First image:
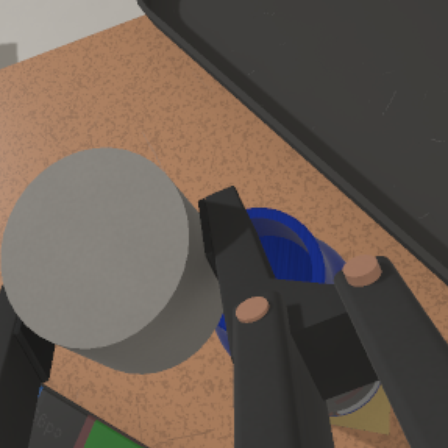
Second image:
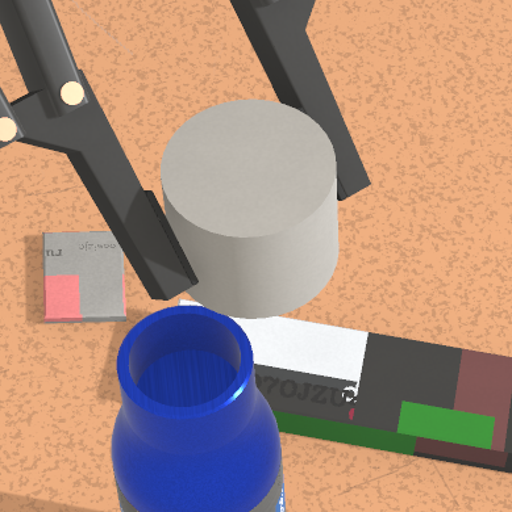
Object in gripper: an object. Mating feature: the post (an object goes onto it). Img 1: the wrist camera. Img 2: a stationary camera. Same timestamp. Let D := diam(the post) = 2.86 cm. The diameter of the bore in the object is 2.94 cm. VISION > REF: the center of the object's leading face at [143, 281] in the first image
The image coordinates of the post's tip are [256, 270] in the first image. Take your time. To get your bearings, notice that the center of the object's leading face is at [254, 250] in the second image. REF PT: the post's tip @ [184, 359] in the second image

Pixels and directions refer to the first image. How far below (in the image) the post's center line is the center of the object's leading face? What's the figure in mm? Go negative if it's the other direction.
6.0
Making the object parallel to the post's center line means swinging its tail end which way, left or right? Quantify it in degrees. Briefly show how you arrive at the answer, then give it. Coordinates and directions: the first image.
Leading end at [143, 281]
20 mm back along its center line: [107, 254]
If it were straight, that would be at [107, 254]
The difference has a component of 0.0 px left
At about 5.34 px/mm, that's 0.0 / 5.34 = 0.0 mm
Its tail end leans asin(0.0 / 20) = 0° that way
So: 0°
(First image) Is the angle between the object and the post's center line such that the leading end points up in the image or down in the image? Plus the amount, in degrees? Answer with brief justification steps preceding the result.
Leading end at [143, 281]
20 mm back along its center line: [107, 254]
If it were straight, that would be at [107, 254]
The difference has a component of 0.0 px up in the image
At about 5.63 px/mm, that's 0.0 / 5.63 = 0.0 mm
Its tail end leans asin(0.0 / 20) = 0° that way
So: 0°
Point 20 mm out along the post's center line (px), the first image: [235, 245]
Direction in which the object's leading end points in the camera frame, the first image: [0.36, 0.47, 0.81]
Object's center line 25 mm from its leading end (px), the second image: [248, 175]
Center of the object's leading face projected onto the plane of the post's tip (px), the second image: [259, 312]
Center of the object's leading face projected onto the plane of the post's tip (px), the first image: [176, 306]
